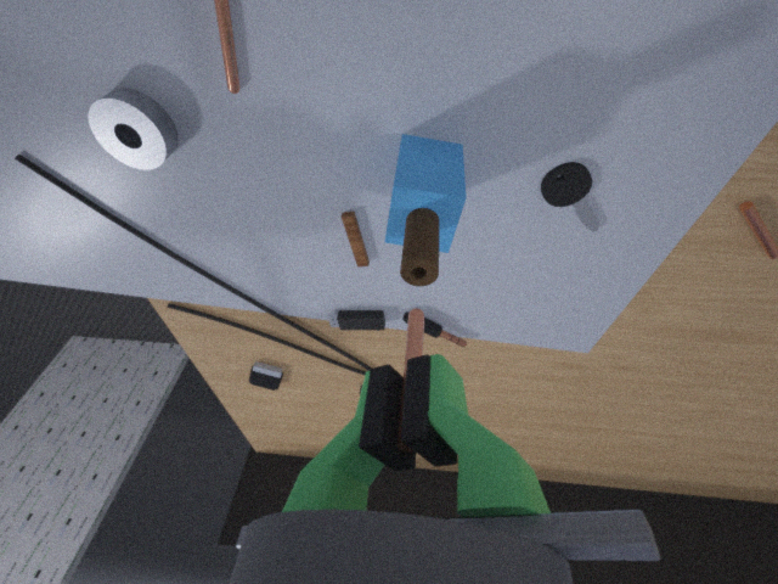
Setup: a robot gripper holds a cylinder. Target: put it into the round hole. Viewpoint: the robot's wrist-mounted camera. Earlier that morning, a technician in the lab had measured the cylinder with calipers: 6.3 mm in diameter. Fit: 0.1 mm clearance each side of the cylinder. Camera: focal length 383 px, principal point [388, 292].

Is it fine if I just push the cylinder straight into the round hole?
Yes. It's lined up and straight, so push it straight in.
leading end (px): [416, 310]
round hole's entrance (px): [419, 273]
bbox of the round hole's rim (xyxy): [411, 268, 426, 279]
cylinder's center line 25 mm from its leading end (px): [413, 364]
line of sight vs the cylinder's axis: 50°
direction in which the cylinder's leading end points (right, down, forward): [0.10, -0.73, 0.68]
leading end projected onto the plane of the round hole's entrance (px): [419, 273]
